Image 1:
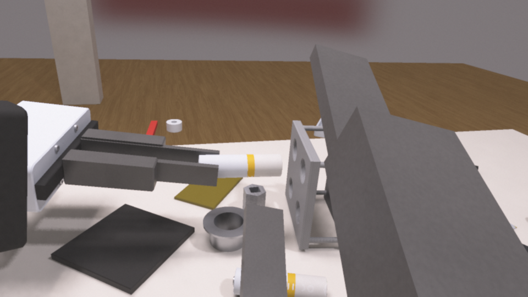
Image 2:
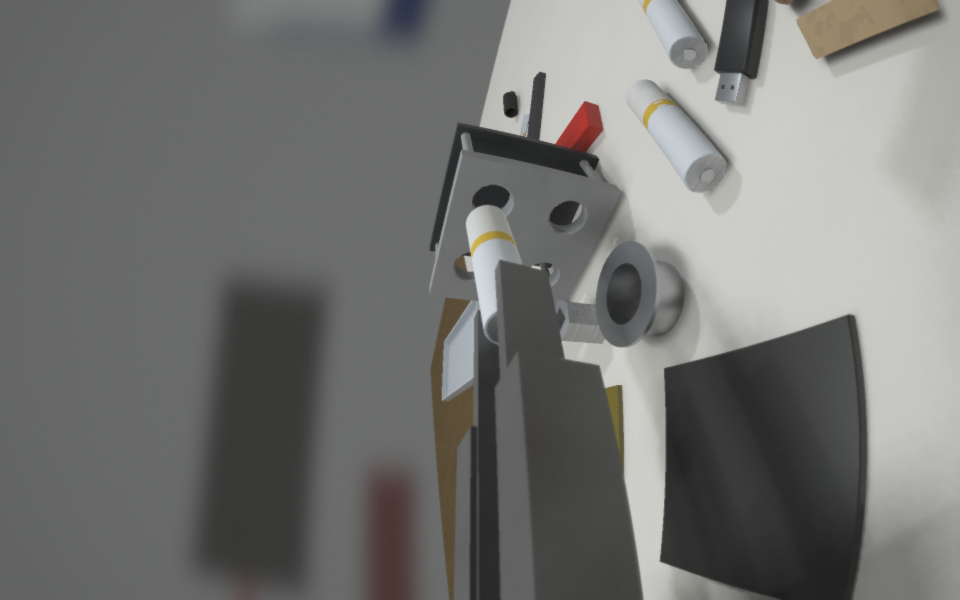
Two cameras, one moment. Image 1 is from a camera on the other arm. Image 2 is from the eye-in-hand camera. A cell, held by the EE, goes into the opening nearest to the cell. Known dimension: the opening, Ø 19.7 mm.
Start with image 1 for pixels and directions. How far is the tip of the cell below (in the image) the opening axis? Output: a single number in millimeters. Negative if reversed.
-4
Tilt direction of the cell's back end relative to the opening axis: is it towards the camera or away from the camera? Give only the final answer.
Towards
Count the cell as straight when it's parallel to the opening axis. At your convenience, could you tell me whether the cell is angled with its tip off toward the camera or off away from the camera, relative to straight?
Away
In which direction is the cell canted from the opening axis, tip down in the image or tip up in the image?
Up
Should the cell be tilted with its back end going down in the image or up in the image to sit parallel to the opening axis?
Up
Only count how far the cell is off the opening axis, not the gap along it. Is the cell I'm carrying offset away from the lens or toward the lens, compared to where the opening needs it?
It's offset toward the lens.
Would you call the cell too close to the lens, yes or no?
Yes
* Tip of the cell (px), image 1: (280, 165)
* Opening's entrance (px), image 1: (302, 170)
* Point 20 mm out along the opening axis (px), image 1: (278, 170)
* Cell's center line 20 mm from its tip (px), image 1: (255, 165)
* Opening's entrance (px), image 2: (492, 203)
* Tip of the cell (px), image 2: (486, 223)
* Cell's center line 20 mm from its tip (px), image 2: (492, 247)
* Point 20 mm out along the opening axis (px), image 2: (497, 226)
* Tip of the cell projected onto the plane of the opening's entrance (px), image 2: (482, 201)
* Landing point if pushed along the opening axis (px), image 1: (303, 165)
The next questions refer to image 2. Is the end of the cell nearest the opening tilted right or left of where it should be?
left
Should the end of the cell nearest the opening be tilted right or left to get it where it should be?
right
